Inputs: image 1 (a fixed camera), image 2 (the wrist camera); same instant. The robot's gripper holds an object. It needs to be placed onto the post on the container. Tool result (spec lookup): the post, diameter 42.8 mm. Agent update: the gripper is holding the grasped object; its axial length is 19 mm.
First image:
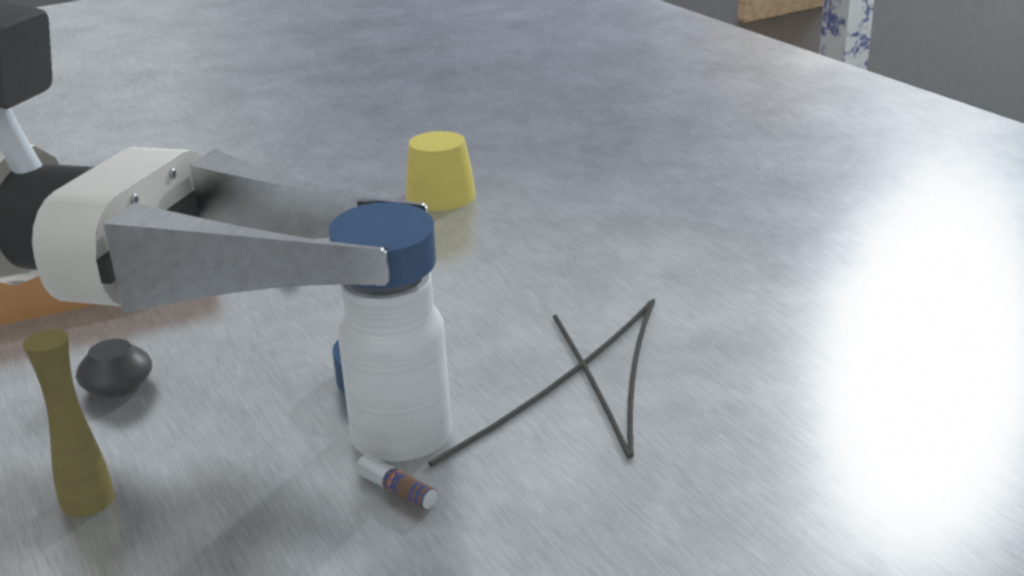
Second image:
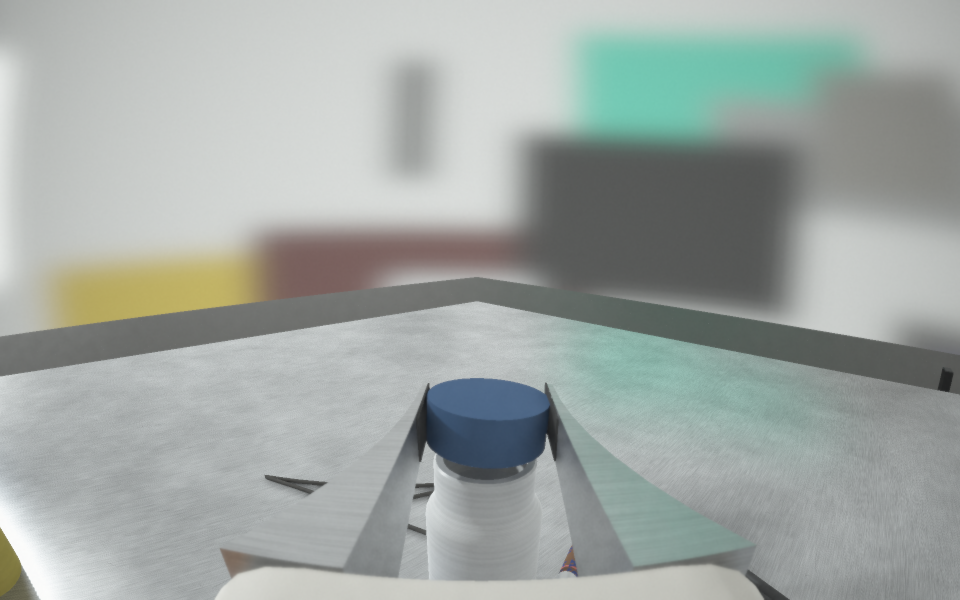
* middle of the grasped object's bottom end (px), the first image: (384, 262)
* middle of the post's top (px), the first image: (386, 278)
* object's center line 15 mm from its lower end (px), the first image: (382, 234)
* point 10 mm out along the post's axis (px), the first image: (384, 259)
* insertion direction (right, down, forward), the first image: [0.04, 0.88, 0.47]
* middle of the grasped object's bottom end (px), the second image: (485, 440)
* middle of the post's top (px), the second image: (485, 457)
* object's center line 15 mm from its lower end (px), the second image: (488, 406)
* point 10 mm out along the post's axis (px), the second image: (486, 436)
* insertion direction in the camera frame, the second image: [-0.02, 0.98, 0.17]
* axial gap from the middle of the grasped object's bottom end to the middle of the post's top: 8 mm
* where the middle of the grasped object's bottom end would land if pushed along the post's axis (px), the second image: (485, 457)
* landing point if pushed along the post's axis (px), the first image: (385, 277)
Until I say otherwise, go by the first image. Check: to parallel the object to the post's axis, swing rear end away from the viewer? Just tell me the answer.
yes
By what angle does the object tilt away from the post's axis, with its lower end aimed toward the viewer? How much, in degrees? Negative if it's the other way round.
-3
